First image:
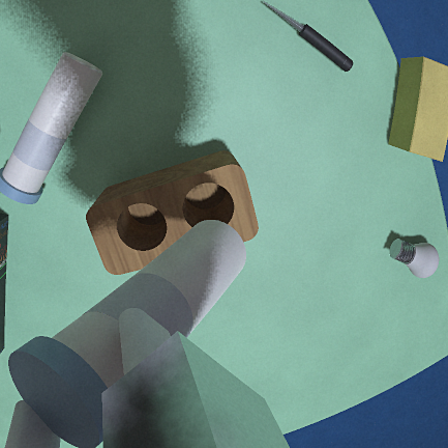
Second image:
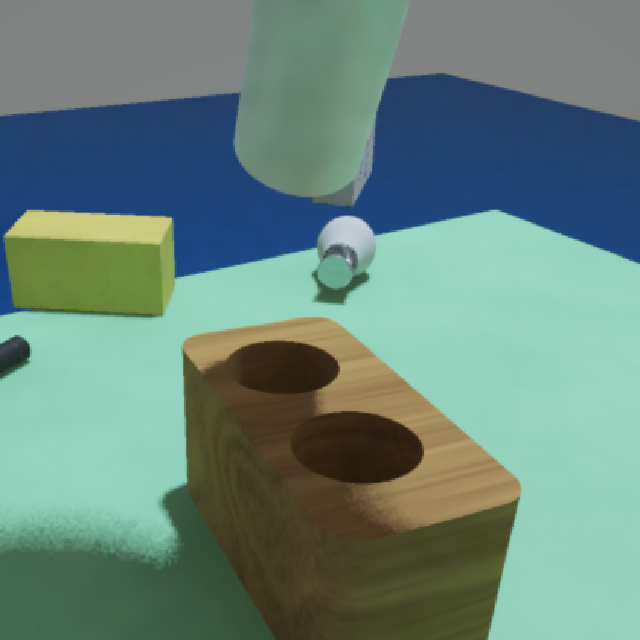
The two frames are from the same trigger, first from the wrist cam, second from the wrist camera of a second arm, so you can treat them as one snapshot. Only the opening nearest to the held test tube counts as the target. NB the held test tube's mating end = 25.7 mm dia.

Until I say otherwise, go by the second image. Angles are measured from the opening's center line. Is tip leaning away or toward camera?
away
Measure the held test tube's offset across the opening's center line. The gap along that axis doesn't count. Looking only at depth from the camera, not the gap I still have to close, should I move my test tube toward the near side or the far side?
Toward the near side.
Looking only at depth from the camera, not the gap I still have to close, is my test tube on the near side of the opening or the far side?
It's on the far side.
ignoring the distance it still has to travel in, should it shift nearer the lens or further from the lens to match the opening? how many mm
nearer the lens, 1.3 mm
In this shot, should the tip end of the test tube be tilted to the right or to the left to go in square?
It should be tilted to the right.
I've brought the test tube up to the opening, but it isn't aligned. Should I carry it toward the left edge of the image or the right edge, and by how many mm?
The left edge, 1.5 mm
